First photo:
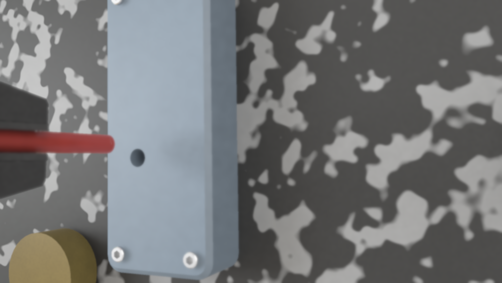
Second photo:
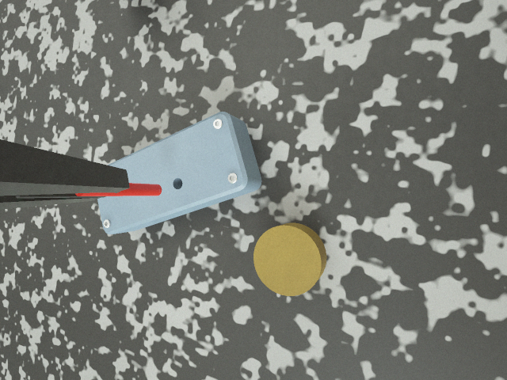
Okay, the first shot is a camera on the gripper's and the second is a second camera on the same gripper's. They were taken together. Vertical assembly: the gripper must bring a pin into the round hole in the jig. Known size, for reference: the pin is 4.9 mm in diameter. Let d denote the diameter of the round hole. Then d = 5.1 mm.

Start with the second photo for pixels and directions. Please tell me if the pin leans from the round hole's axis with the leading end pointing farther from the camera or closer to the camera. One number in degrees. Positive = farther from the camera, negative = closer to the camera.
0
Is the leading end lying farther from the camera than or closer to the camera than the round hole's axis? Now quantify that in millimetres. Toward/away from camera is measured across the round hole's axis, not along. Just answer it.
farther, 2.8 mm
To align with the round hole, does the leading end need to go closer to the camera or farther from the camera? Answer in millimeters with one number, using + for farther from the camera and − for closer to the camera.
-2.8
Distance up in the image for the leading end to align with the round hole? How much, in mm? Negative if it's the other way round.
3.0
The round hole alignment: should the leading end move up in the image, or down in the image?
up
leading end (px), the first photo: (107, 144)
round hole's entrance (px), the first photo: (137, 157)
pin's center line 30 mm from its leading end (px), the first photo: (8, 141)
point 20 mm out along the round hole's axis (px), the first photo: (86, 157)
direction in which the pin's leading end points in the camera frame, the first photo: [0.41, 0.03, 0.91]
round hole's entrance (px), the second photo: (177, 183)
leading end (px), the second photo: (157, 190)
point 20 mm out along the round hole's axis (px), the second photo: (145, 182)
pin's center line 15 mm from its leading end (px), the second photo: (129, 189)
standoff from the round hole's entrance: 10.0 mm
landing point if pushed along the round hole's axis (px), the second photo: (172, 190)
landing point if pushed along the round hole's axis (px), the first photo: (131, 145)
